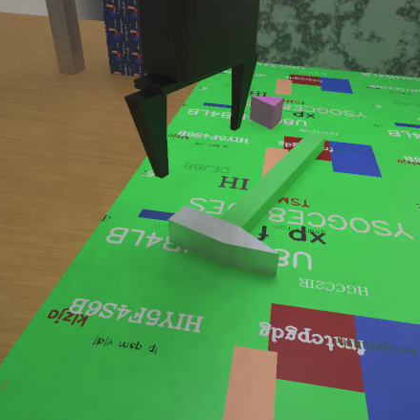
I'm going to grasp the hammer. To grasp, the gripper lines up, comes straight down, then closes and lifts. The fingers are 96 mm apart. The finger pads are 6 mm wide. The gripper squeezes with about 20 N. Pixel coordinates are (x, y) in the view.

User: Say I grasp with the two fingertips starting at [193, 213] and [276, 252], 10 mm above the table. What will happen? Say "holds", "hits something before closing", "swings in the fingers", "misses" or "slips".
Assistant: holds
